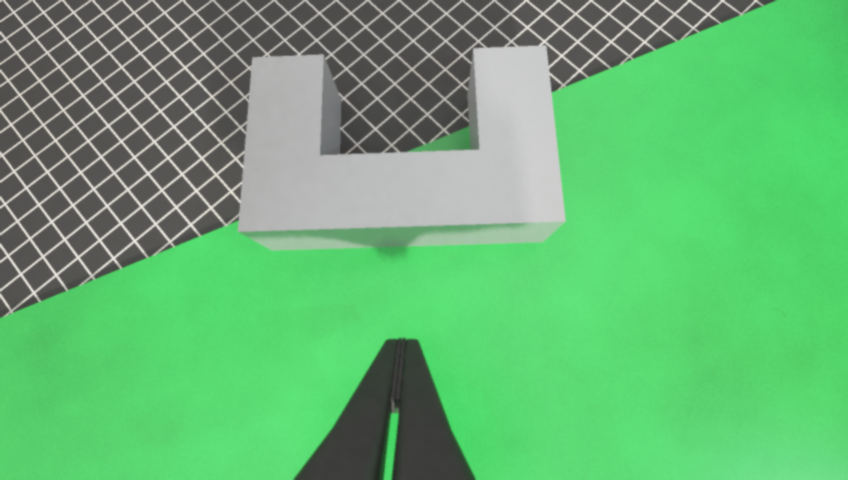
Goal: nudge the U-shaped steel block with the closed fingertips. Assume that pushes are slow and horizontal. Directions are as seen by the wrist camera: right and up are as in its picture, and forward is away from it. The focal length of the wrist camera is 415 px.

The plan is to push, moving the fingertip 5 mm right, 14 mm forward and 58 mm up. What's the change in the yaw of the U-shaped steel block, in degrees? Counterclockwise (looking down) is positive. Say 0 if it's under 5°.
9

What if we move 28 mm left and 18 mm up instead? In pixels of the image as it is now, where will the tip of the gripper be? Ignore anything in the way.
(309, 284)
